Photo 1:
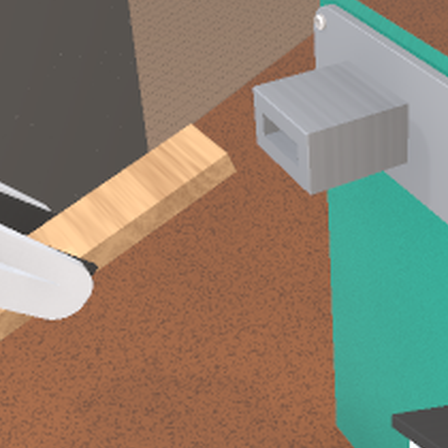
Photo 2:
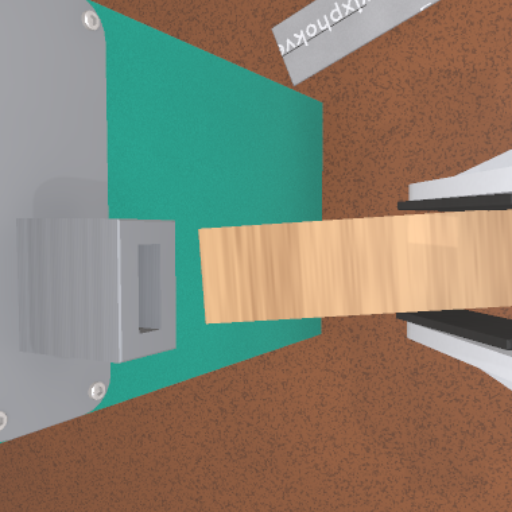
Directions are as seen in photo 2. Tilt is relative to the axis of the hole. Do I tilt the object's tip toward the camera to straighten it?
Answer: No.

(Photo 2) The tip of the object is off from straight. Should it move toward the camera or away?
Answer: away

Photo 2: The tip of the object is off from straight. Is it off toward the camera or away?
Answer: toward

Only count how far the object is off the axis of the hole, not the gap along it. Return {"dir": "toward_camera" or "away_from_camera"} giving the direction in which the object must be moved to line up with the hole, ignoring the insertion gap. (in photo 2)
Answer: {"dir": "away_from_camera"}

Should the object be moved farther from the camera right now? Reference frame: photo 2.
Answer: Yes

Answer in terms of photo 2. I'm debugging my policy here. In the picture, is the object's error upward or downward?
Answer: Upward

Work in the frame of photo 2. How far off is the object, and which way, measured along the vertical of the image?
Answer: 3.2 mm toward the top

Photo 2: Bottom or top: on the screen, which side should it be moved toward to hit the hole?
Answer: bottom

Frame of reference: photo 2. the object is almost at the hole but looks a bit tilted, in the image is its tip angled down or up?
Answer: its tip is angled down.

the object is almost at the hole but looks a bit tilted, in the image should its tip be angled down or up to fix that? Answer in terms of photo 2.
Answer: its tip should be angled up.

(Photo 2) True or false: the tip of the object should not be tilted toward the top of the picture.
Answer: False
